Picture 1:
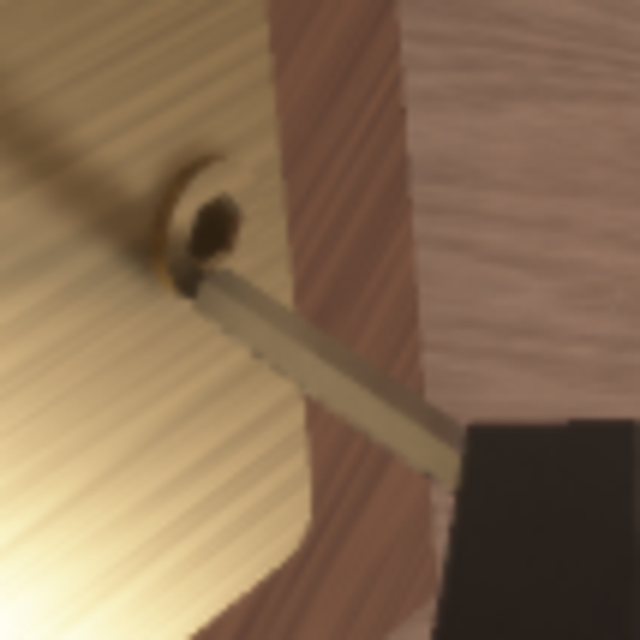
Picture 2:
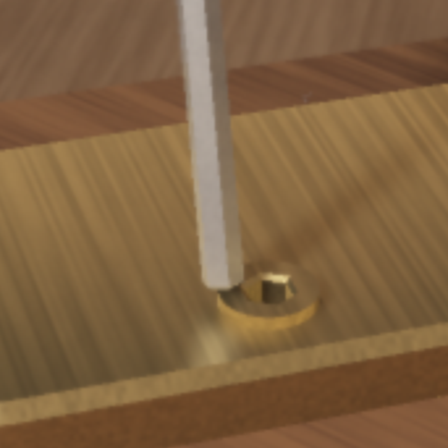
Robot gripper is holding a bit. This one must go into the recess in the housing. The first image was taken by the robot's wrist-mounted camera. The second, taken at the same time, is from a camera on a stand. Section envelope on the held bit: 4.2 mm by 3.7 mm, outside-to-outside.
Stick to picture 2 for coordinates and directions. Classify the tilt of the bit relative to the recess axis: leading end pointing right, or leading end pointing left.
Right

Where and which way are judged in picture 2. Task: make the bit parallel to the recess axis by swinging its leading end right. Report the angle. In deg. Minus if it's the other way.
-5

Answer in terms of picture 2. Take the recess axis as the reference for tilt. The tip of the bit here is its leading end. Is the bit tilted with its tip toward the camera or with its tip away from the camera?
It's tilted 15° with its tip toward the camera.

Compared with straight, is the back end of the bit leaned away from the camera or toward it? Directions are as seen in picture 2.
Away from the camera

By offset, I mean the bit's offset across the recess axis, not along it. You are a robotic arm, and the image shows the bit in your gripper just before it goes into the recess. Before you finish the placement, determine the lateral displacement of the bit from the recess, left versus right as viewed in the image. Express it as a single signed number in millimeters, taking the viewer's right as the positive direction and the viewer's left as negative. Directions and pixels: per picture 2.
-4.4 mm

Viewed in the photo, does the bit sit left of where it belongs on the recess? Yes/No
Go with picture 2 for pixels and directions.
Yes

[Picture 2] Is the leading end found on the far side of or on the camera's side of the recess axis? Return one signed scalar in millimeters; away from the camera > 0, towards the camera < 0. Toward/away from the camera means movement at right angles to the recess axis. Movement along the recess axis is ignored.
0.0

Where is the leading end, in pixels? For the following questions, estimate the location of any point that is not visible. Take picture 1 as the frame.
(216, 294)

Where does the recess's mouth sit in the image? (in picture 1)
(215, 231)

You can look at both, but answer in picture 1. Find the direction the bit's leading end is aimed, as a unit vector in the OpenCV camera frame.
[-0.63, -0.35, 0.69]

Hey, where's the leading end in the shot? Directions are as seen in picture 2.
(223, 283)

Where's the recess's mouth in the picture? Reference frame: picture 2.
(268, 288)

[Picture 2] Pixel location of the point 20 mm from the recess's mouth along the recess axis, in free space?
(269, 111)

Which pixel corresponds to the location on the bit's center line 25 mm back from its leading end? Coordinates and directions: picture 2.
(201, 35)

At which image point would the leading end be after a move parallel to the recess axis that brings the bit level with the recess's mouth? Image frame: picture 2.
(223, 289)

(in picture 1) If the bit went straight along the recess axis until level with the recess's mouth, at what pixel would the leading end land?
(209, 292)

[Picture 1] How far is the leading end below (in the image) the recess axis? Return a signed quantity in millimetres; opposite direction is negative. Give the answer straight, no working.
4.1

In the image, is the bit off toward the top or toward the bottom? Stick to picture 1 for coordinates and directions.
Bottom
